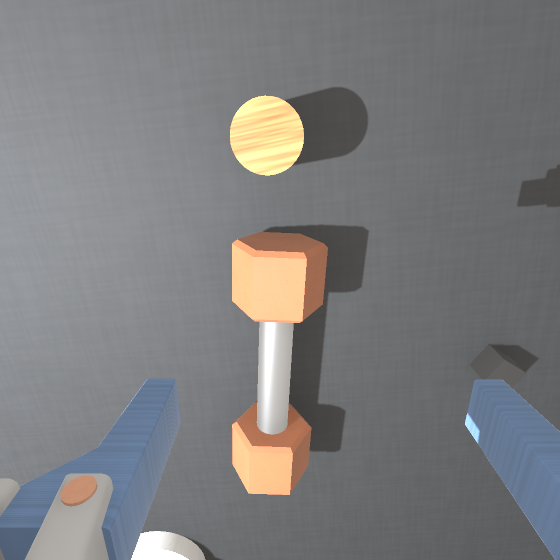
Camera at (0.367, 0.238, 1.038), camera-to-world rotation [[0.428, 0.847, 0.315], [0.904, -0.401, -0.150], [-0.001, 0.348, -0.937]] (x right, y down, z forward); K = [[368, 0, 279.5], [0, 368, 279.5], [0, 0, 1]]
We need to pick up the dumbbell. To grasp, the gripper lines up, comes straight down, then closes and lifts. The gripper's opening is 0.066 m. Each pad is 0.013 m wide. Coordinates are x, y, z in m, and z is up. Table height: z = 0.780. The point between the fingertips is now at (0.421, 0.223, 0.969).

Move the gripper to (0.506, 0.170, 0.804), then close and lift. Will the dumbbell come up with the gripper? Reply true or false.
true
